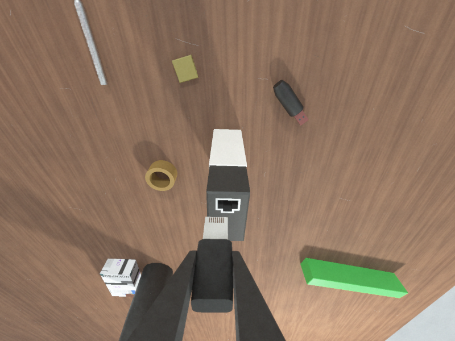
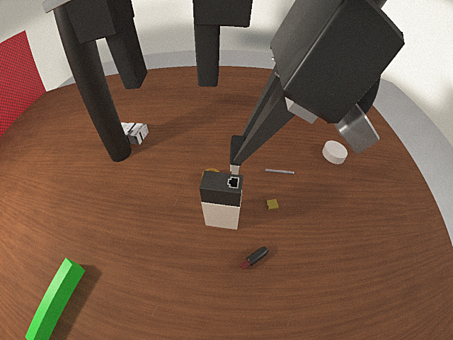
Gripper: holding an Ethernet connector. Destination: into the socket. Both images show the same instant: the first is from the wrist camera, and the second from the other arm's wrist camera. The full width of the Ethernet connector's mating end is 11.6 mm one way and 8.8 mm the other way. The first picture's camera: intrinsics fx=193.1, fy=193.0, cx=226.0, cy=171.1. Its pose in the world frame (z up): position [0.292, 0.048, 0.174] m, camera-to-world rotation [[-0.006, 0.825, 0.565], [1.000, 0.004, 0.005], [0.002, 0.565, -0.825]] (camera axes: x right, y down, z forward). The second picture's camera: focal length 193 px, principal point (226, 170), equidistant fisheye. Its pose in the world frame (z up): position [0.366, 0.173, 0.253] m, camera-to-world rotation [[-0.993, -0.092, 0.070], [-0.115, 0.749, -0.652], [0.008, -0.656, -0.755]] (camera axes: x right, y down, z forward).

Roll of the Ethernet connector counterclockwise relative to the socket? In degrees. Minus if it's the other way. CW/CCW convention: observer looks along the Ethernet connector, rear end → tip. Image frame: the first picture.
0
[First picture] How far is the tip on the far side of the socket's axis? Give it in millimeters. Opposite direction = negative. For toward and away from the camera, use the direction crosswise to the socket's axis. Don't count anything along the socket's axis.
-0.2
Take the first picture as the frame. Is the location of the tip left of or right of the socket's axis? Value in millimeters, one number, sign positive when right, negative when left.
-6.0
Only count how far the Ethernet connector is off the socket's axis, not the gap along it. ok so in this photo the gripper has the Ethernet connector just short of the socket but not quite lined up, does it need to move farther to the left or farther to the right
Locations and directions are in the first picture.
farther to the right
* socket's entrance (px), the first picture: (227, 204)
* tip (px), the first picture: (216, 221)
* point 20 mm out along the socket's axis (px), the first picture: (228, 232)
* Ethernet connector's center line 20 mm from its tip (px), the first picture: (214, 256)
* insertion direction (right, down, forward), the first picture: [0.00, -0.56, 0.83]
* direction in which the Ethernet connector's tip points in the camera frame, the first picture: [0.00, -0.56, 0.83]
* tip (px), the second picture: (235, 170)
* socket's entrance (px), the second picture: (234, 182)
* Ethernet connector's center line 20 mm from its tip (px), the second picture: (236, 156)
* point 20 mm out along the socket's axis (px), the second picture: (235, 169)
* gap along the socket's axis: 12.6 mm
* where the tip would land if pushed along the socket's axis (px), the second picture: (235, 178)
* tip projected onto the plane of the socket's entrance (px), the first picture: (217, 204)
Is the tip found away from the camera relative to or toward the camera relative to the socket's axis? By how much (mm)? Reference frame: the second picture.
6.0 mm away
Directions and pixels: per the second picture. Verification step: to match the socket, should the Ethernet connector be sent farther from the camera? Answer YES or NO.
NO
